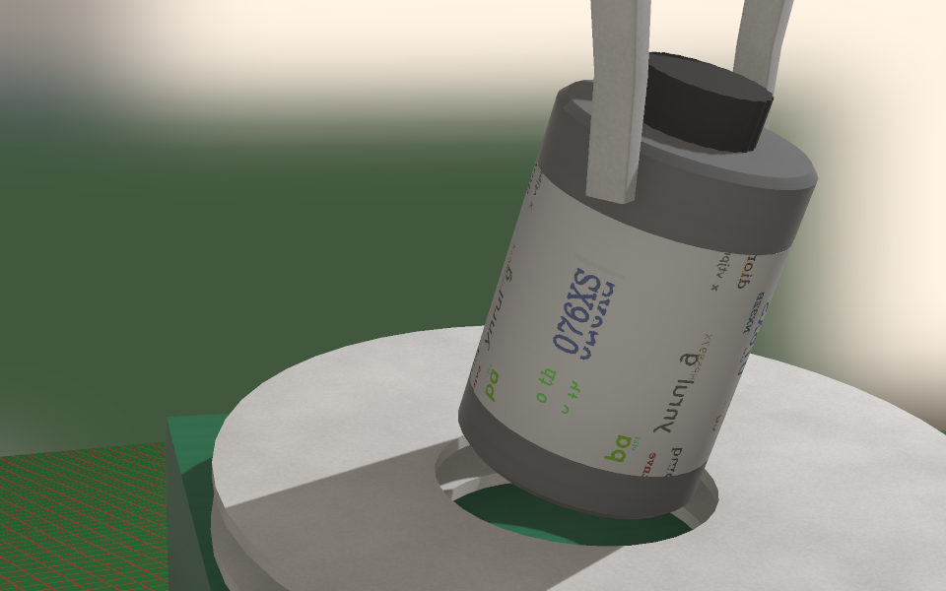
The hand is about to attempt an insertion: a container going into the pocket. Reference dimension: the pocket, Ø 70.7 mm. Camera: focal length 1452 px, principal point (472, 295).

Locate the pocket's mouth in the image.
(576, 477)
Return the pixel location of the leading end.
(575, 451)
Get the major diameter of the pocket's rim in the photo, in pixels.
284
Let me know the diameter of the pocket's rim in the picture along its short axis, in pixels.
122
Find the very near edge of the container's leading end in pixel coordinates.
(567, 508)
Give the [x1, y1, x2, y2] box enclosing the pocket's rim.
[436, 419, 718, 546]
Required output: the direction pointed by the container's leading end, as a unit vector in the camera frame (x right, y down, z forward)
[-0.27, 0.89, 0.37]
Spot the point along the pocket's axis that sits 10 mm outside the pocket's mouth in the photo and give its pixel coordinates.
(580, 440)
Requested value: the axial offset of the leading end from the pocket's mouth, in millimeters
6
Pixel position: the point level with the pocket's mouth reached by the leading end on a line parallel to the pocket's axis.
(572, 474)
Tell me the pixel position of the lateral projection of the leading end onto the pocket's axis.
(578, 454)
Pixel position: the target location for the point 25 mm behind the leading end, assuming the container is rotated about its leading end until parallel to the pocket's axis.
(585, 358)
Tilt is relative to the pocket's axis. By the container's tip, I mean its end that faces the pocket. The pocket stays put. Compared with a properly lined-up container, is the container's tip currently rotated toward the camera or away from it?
The tip is rotated 3° away from the camera.
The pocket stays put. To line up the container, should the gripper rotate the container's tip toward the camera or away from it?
Rotate the tip 3° toward the camera.
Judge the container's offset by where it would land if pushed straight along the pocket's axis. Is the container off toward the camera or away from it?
away
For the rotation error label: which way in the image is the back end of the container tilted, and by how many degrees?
Right, 12°
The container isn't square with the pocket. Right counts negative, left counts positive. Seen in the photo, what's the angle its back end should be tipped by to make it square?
12°
